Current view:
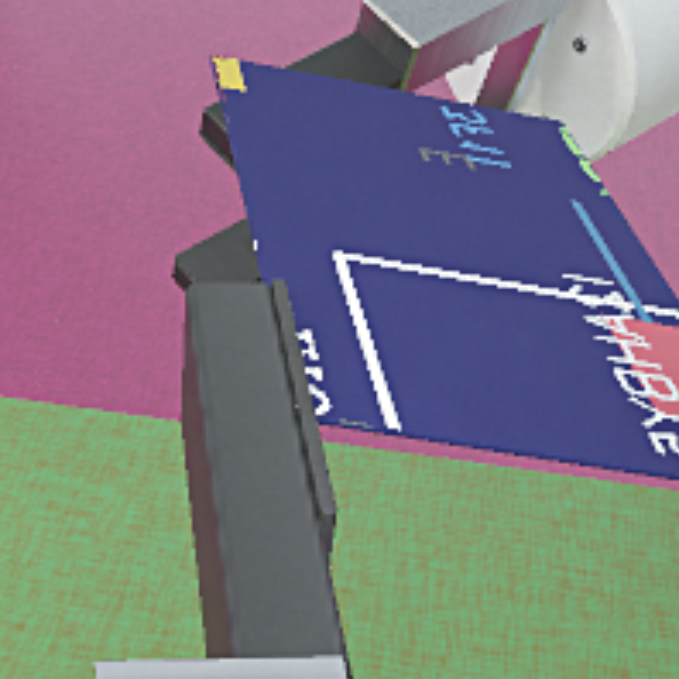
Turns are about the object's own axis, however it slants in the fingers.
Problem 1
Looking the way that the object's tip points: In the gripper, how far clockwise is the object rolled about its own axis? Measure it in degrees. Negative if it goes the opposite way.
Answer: +12.7

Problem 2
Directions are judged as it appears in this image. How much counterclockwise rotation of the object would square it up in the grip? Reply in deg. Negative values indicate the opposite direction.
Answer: +12.7

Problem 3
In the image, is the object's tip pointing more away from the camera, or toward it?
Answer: Away

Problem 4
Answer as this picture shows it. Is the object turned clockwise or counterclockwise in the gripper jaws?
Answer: Clockwise
